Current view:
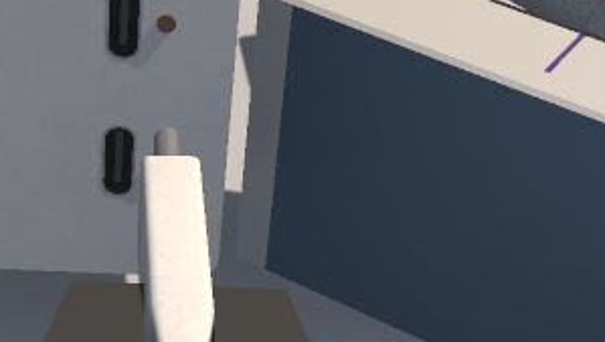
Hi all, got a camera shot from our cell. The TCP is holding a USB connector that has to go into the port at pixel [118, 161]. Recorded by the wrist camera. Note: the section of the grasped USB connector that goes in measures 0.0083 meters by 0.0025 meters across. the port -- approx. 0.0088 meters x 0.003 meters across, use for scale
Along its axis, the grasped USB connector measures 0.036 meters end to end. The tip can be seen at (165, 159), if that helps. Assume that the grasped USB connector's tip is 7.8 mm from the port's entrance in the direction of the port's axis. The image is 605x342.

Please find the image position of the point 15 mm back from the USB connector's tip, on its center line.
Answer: (171, 249)
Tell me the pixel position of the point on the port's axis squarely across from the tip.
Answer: (116, 204)
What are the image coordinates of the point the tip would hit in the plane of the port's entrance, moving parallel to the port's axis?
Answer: (165, 116)
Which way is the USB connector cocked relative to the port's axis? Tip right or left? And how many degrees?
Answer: 3.0° left
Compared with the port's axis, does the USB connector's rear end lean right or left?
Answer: Right
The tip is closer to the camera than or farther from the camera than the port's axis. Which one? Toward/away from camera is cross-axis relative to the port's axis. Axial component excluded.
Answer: Closer
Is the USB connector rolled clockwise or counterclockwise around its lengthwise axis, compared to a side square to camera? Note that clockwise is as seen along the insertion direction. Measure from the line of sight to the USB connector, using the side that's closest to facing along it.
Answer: Clockwise
